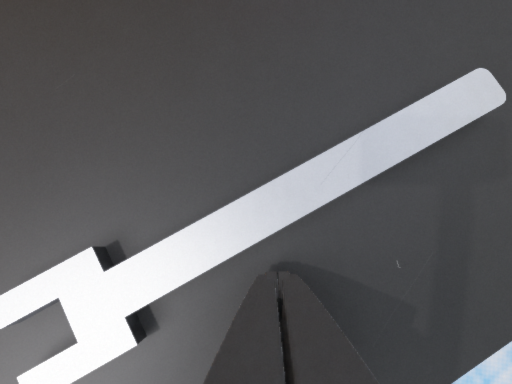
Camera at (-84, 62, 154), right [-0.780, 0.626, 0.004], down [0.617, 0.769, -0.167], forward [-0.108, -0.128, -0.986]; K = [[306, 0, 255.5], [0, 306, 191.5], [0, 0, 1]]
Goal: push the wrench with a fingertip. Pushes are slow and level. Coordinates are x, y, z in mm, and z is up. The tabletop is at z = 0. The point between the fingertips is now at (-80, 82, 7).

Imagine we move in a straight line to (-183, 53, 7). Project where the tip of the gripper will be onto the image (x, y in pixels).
(395, 107)

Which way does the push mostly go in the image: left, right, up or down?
up

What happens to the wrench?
It slides, and turns counterclockwise by about 10° (seen from above).

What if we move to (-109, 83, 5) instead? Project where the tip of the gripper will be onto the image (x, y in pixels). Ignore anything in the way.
(323, 245)

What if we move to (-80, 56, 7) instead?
(241, 238)
